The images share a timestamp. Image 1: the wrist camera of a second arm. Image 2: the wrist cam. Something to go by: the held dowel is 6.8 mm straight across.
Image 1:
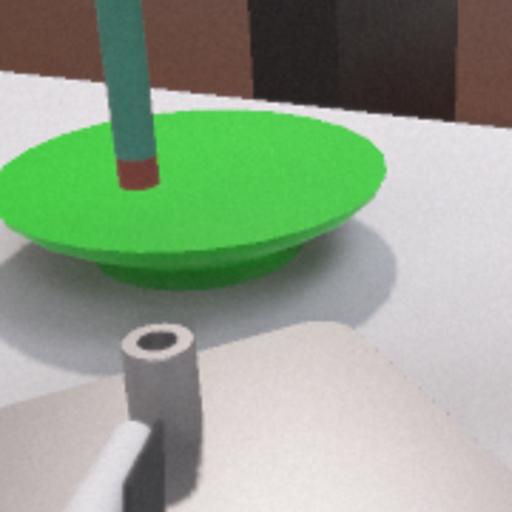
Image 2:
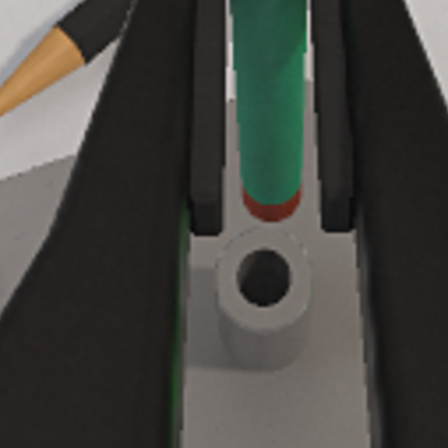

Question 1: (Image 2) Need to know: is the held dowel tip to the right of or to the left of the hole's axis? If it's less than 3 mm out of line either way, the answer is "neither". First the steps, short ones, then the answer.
Tip at (271, 191), hole at (263, 277)
Gap along the axis ≈ 29.5 mm
Pushed straight in, it lands at (273, 277)
Its miss has a component of 9.3 px to the right
Scale that way ≈ 7.62 px/mm
Offset = 9.3 / 7.62 = 1.2 mm
=> neither

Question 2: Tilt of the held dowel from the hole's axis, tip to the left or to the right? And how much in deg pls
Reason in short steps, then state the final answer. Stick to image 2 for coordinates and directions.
Tip at (271, 191)
30 mm back along its center line: (269, 72)
If it were straight, that would be at (269, 72)
The difference has a component of 0.0 px to the right
At about 10.46 px/mm, that's 0.0 / 10.46 = 0.0 mm
Its tail end leans asin(0.0 / 30) = 0° that way
=> 0 degrees
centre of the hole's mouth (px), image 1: (157, 340)
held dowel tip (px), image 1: (139, 183)
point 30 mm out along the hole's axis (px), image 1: (139, 183)
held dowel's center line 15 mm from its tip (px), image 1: (129, 95)
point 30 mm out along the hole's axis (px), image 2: (260, 190)
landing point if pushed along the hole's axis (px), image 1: (157, 337)
